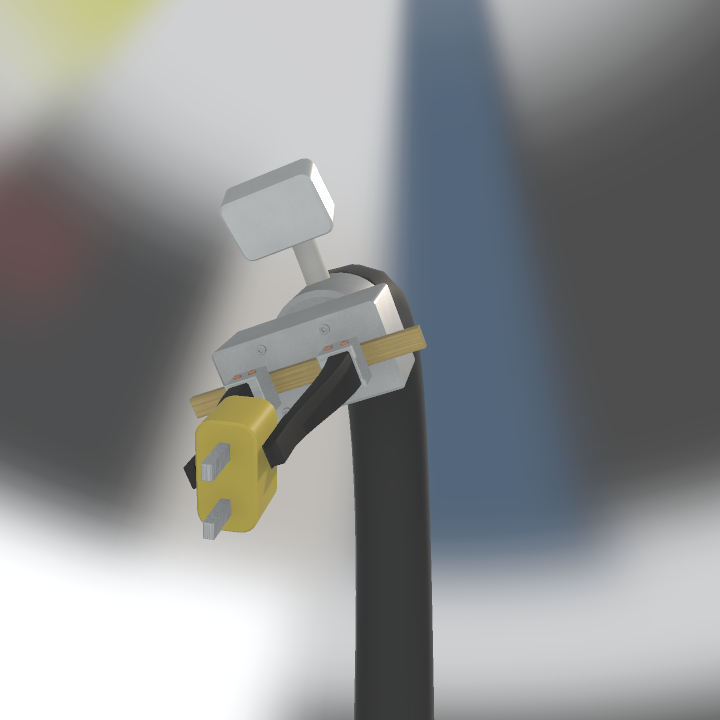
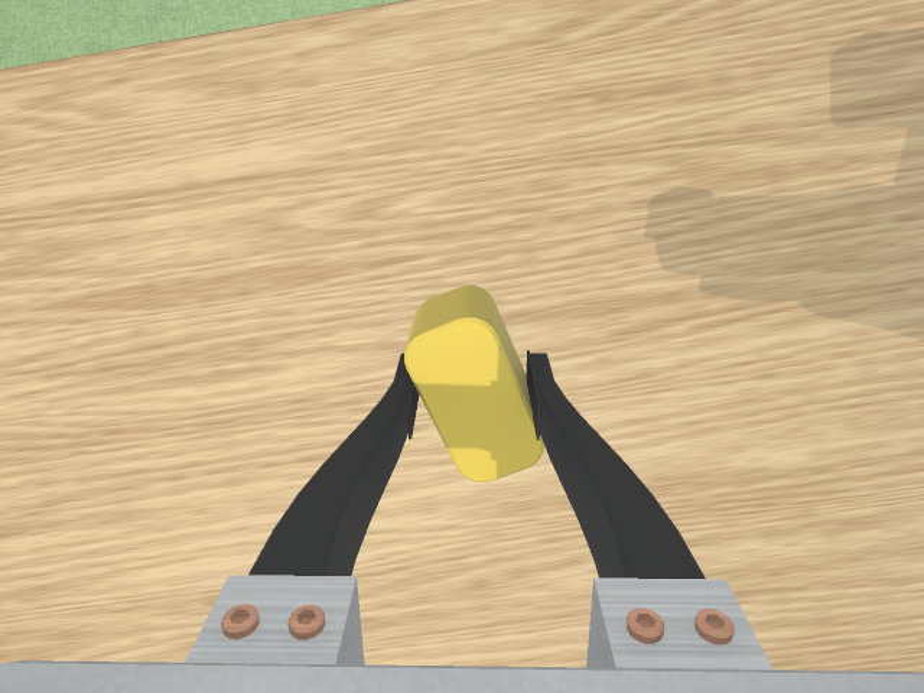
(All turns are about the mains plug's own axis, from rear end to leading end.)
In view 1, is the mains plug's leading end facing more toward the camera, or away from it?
toward

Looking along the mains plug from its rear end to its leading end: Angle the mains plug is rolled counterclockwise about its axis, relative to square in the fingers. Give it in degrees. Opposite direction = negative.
23

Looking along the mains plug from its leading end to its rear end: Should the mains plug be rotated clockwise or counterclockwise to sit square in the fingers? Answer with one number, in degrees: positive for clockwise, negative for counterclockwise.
-23

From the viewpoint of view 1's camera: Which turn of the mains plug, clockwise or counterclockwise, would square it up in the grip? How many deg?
counterclockwise, 23 degrees

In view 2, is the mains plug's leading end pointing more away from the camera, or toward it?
away
